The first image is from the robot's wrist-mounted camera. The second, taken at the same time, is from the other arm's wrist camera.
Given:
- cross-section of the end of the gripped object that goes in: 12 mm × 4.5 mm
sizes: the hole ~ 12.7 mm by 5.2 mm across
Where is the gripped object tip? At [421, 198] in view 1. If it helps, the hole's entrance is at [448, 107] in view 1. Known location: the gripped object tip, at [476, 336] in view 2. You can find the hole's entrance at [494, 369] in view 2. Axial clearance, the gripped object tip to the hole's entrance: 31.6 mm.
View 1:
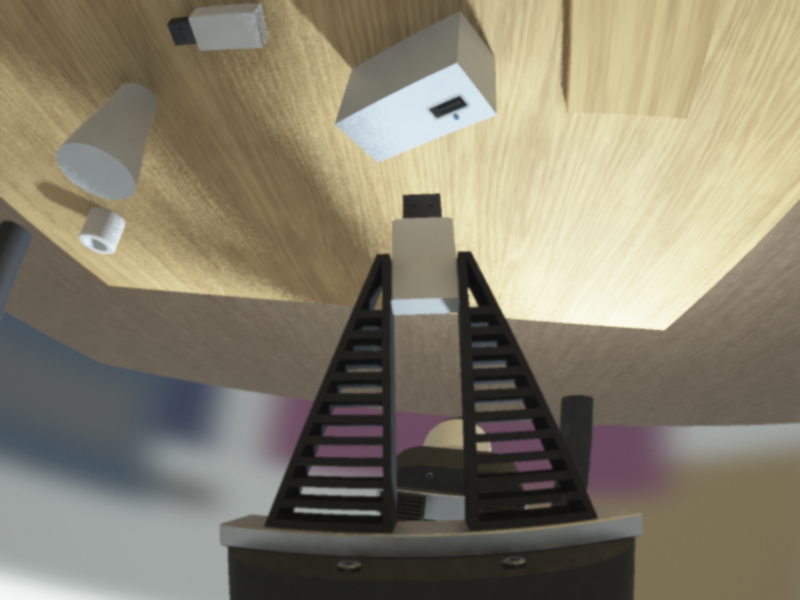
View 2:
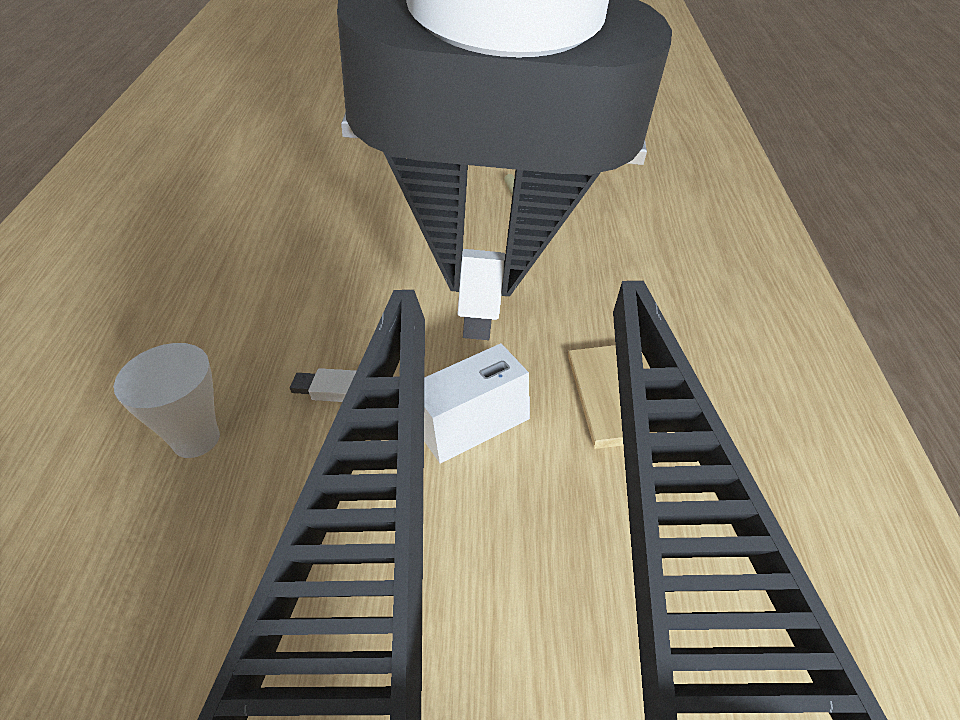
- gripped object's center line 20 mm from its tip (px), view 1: [423, 246]
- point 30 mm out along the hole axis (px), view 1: [442, 173]
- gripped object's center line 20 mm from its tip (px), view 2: [479, 297]
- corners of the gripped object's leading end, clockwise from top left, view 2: [463, 332], [489, 335], [489, 340], [462, 338]
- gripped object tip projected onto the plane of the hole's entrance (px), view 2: [480, 386]
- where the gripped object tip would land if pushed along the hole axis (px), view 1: [430, 128]
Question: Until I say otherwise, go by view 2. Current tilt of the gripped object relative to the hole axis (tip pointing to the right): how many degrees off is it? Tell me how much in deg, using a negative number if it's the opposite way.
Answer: -8
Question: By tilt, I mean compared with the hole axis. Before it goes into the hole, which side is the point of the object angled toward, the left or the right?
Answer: It's angled toward the left.
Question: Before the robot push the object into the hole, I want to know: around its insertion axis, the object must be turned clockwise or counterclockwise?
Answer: Counterclockwise
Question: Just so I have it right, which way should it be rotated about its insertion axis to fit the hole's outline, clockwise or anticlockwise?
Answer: Anticlockwise
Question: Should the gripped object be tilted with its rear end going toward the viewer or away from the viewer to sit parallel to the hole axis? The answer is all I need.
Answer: toward
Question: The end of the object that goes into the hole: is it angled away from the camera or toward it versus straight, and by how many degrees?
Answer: Toward the camera, 9°
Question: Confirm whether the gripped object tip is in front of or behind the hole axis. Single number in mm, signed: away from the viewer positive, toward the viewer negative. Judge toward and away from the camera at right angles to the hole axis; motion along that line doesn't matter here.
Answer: -10.4
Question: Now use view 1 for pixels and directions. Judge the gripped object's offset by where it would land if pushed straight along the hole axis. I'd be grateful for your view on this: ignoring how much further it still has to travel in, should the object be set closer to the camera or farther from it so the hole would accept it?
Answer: closer
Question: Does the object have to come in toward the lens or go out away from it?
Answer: in
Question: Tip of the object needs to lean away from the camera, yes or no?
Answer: No
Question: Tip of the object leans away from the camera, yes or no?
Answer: Yes
